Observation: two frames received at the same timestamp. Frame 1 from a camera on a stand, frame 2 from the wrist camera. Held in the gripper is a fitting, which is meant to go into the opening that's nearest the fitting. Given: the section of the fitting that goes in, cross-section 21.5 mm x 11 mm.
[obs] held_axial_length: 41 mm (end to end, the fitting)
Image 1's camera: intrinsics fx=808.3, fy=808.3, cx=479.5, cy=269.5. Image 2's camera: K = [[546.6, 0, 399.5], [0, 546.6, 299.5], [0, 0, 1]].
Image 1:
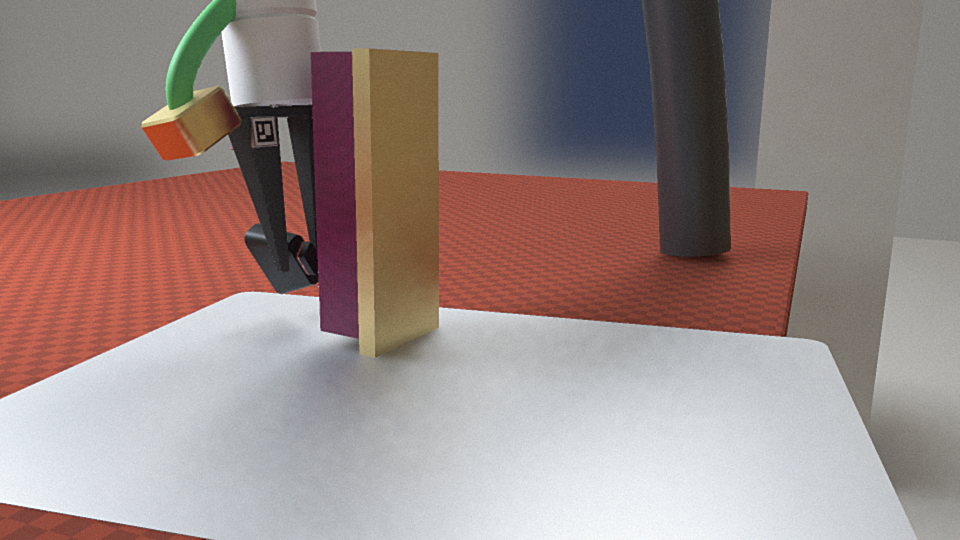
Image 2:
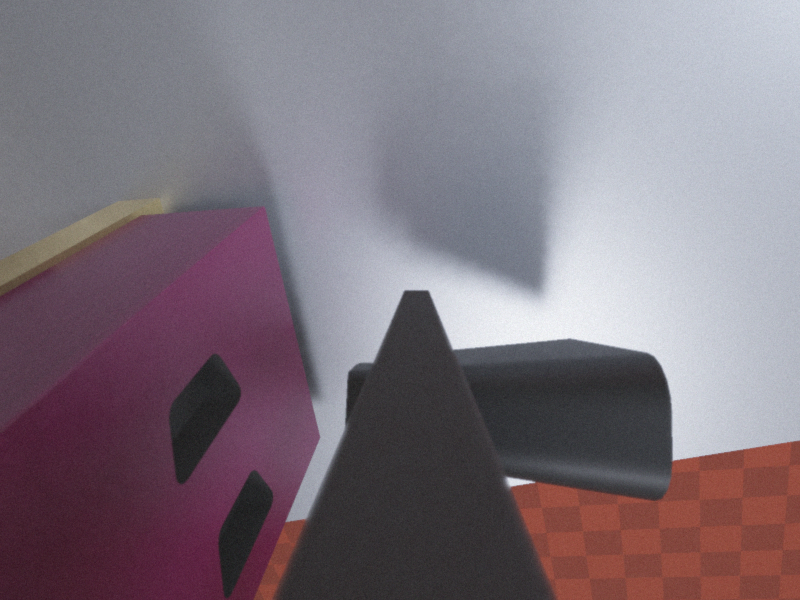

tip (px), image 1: [314, 260]
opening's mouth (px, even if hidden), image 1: [341, 256]
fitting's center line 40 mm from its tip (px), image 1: [271, 259]
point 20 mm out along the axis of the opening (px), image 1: [315, 252]
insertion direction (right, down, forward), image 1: [0.87, 0.12, -0.48]
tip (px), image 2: [352, 398]
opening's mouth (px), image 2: [204, 408]
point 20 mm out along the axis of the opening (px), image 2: [321, 408]
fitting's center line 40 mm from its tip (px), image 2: [595, 401]
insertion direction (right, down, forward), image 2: [-0.98, 0.04, 0.19]
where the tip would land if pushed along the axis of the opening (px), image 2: [223, 399]
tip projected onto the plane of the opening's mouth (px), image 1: [344, 264]

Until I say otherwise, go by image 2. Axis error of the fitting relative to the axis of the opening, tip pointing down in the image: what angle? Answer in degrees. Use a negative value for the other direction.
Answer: -1

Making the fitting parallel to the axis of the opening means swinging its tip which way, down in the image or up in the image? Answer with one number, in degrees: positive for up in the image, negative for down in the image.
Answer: -1

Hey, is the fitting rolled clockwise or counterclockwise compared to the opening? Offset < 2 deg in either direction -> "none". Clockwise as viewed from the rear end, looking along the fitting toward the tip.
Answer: clockwise

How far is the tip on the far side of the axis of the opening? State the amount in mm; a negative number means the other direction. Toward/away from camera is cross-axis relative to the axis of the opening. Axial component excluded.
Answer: +5.9

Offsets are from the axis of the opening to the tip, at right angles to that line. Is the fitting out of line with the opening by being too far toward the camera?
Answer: No

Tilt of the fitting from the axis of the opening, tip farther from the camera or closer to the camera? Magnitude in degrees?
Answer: closer, 10 deg

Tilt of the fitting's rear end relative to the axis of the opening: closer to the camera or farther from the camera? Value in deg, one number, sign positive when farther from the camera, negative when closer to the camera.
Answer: +10

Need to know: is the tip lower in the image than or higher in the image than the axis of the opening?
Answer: higher

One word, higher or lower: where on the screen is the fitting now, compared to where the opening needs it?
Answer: higher

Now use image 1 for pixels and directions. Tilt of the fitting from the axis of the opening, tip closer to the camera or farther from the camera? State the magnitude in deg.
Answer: closer, 8 deg

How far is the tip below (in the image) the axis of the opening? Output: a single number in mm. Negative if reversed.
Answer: +4.7

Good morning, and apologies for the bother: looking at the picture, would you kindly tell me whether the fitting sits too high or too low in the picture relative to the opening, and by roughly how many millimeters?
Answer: Too low, by 4.7 mm
